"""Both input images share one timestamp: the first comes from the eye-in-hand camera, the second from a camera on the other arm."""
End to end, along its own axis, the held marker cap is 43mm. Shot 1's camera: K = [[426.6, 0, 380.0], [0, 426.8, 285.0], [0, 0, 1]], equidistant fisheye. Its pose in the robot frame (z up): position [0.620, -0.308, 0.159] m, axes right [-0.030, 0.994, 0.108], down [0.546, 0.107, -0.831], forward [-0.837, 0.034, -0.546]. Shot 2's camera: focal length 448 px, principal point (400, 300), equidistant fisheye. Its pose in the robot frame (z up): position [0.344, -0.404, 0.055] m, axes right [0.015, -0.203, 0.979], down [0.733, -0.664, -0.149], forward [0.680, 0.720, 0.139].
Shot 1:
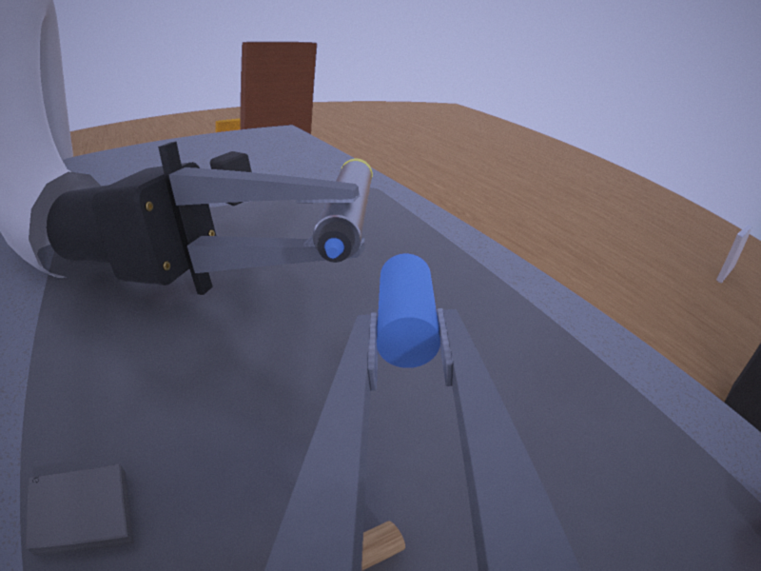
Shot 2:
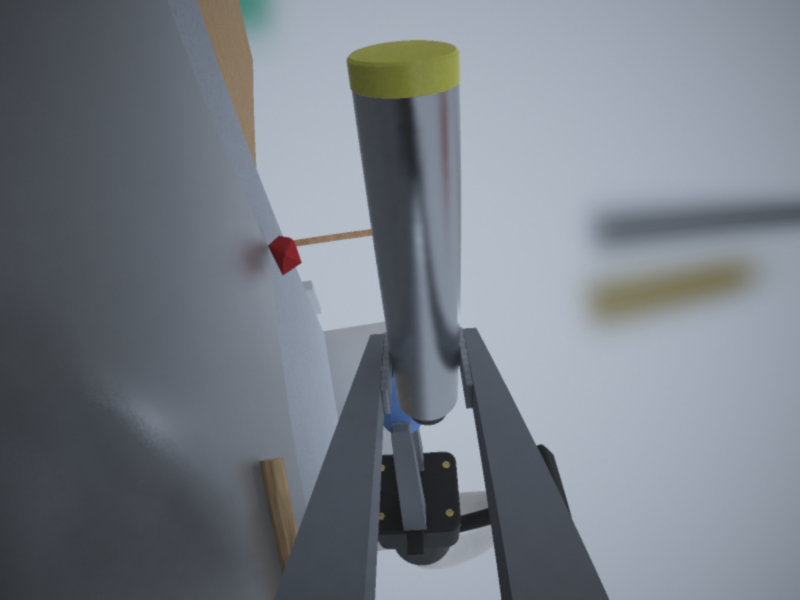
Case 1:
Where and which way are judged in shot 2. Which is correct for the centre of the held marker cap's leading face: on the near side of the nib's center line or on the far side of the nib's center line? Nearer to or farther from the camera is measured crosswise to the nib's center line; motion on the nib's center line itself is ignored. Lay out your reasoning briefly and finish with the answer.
Shot 2: leading end at (395, 360), nib at (428, 416)
Shot 1: leading end at (405, 276), nib at (332, 252)
Let g be the gap along the axis, d the offset away from shot 2's camera, and s the offset to the right in shot 2
s ≈ -10.1 mm
In shot 2 it looks -22.8 mm out along the axis: 0.52 g - 0.85 d - 0.05 s = -22.8
In shot 1 it looks 29.3 mm across the axis (right is positive): 0.95 d - 0.32 s = 29.3
Solving: g = 0.0 mm, d = 27.4 mm
Answer: far side
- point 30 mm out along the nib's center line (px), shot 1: (321, 292)
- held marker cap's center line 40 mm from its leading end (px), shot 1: (408, 338)
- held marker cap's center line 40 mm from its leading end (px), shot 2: (402, 414)
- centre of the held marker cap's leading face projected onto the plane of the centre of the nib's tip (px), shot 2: (395, 360)
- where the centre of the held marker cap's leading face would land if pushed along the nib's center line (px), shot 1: (405, 275)
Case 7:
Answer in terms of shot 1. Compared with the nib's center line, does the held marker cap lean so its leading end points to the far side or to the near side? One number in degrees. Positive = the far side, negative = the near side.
-1
